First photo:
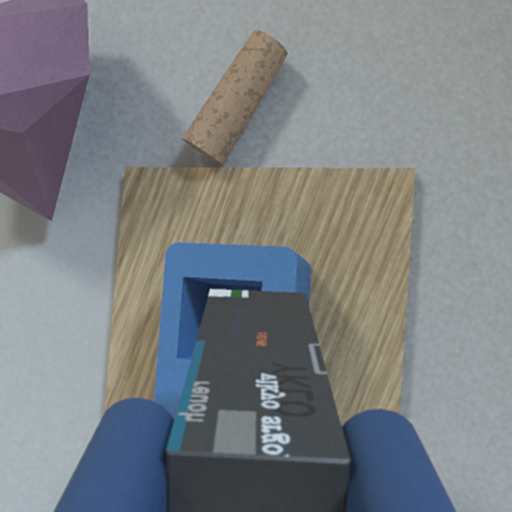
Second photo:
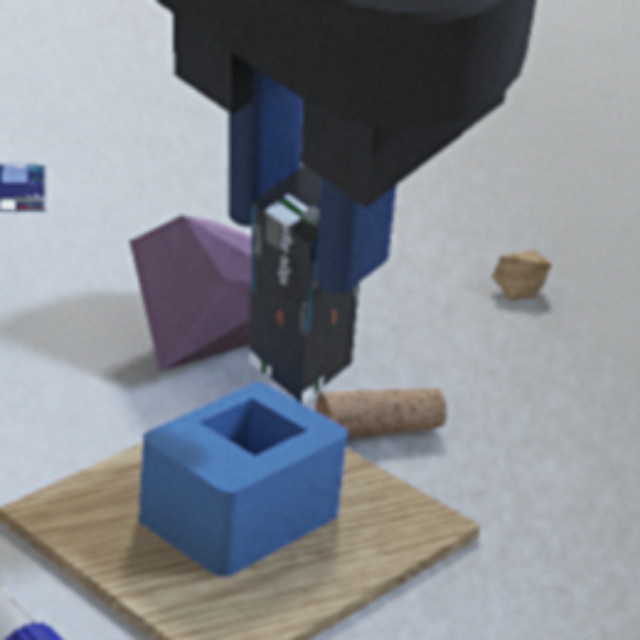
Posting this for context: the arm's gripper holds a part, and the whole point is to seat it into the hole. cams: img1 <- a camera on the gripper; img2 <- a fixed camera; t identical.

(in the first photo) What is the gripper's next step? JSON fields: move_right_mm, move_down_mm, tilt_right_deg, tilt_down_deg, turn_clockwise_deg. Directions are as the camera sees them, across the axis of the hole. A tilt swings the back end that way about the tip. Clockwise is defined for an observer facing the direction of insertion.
{"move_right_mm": -18.4, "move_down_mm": -4.1, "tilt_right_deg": -12, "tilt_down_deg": -20, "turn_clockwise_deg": 0}
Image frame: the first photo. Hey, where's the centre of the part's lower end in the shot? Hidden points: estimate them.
(255, 335)
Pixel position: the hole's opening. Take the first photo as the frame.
(218, 320)
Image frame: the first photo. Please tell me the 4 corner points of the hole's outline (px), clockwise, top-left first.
(182, 276), (262, 281), (256, 365), (176, 358)
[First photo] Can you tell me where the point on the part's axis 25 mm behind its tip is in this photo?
(255, 379)
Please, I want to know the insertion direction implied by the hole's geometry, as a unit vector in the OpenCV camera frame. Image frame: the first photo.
[0.28, 0.06, 0.96]
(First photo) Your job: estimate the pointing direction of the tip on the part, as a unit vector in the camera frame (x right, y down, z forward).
[0.07, -0.28, 0.96]
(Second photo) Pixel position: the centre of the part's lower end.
(300, 363)
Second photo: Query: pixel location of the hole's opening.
(253, 426)
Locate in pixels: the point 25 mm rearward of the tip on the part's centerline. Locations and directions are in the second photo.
(303, 310)
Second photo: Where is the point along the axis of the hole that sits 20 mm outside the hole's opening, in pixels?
(258, 371)
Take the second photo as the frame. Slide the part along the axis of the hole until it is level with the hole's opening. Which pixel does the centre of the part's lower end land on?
(291, 455)
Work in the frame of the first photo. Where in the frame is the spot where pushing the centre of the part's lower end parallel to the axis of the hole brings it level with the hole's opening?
(280, 334)
